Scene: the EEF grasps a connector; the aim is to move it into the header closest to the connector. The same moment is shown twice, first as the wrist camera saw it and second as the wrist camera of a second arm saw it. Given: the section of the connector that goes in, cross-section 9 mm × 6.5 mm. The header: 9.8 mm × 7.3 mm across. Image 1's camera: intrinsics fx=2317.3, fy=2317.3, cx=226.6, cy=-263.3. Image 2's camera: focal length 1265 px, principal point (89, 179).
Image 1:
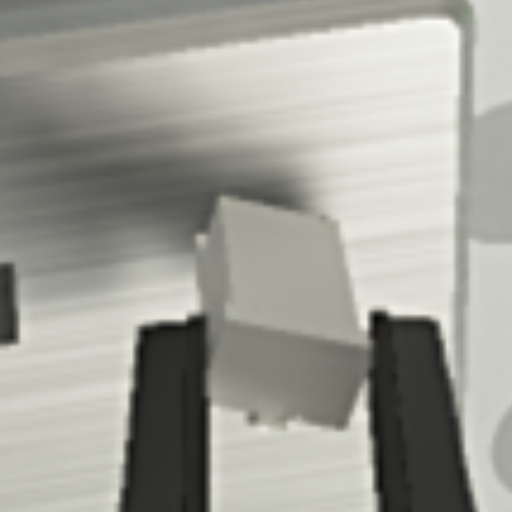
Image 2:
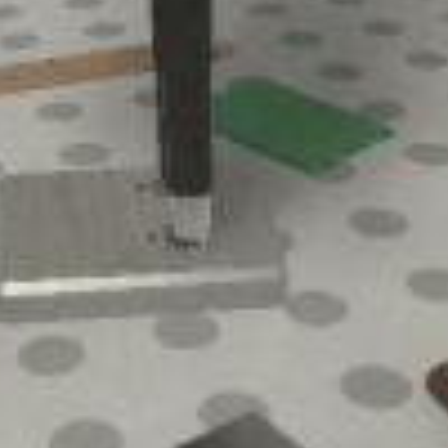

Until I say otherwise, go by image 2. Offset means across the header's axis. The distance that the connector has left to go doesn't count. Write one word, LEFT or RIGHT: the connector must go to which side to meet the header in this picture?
LEFT
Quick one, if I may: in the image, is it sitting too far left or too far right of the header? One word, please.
right
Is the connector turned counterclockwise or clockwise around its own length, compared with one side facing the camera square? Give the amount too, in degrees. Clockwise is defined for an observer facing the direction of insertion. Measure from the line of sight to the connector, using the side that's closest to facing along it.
Can't tell exactly from this view: probably between 41° clockwise and 9° counterclockwise. I'd look again from closer, or from another side.
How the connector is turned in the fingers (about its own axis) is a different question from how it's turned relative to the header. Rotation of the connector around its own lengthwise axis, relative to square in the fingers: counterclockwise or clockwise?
Clockwise
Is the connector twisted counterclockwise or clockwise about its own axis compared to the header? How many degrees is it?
Clockwise, 18°
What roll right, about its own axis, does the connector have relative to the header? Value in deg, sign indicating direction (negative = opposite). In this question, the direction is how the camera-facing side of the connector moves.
-18
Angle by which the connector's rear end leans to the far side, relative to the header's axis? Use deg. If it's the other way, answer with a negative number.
8
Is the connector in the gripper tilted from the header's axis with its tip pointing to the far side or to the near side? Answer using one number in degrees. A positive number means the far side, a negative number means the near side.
-8
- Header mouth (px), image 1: (263, 265)
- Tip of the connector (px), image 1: (266, 242)
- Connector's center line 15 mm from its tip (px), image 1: (286, 372)
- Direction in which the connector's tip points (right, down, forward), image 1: [-0.07, -0.38, 0.92]
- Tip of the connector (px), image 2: (192, 232)
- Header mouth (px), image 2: (181, 236)
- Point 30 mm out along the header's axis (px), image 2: (180, 110)
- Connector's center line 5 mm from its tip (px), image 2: (193, 211)
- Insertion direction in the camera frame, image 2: [0.04, 0.89, 0.46]
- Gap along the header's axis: 0.8 mm
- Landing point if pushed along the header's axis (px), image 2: (192, 235)
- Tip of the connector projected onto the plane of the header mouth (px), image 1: (263, 236)
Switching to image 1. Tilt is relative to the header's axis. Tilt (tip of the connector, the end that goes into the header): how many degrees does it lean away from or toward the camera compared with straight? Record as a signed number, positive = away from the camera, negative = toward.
4°
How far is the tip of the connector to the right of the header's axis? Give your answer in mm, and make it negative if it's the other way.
0.8
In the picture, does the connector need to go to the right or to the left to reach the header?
It needs to go to the left.
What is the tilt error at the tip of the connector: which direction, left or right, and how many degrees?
Right, 8°
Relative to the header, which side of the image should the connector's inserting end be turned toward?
Left
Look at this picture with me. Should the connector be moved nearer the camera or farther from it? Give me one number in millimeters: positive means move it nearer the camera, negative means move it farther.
-2.5 mm
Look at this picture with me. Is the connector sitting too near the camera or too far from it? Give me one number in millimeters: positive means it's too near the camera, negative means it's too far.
+2.5 mm
